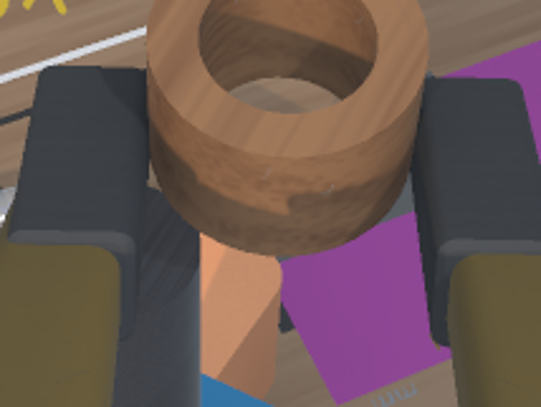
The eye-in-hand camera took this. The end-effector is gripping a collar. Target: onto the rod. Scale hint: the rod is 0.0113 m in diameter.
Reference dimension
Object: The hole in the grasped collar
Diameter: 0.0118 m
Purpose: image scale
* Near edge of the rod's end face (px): (122, 315)
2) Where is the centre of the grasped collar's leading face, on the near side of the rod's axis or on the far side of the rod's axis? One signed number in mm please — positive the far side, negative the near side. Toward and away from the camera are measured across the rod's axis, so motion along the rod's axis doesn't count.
+1.7
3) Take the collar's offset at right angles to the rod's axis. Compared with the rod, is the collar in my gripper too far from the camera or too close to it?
It's too far from the camera.
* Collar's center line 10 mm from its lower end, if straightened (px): (287, 63)
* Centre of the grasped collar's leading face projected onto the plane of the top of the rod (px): (276, 228)
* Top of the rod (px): (124, 248)
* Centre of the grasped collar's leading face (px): (281, 145)
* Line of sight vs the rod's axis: 30°
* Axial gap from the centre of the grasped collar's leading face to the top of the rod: 11.4 mm
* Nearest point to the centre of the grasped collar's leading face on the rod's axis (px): (120, 165)
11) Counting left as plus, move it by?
11.2 mm
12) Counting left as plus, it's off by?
-11.2 mm
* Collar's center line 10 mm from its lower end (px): (287, 63)
